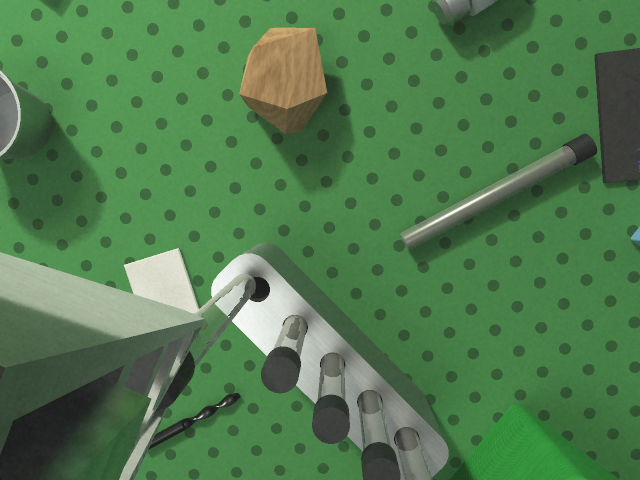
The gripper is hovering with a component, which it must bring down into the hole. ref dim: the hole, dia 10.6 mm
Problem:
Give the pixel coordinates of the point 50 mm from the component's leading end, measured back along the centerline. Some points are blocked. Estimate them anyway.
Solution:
[213, 317]
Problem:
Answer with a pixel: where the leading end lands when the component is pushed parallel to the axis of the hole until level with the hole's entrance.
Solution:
[247, 282]
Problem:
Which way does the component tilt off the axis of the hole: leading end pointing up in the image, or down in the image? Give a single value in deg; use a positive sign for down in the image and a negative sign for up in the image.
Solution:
-1
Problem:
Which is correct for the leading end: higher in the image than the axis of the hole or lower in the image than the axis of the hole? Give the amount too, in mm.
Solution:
Higher, 3 mm
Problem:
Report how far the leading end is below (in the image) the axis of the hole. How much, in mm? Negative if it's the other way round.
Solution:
-3
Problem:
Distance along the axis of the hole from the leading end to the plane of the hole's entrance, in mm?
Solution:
Unclear from nearly end-on: about 0 to 11 mm. A side view would help.
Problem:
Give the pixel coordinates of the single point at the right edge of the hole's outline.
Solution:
[270, 289]
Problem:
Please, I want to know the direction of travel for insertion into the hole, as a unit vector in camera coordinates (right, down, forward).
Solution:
[0.04, -0.09, 1.00]
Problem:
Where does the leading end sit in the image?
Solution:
[244, 285]
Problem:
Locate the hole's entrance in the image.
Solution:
[257, 289]
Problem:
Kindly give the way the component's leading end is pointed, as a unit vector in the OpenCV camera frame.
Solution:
[0.04, -0.11, 0.99]
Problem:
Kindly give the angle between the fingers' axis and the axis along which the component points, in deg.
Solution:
2°
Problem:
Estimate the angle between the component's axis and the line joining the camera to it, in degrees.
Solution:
15°
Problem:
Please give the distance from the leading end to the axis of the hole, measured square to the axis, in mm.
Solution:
5 mm
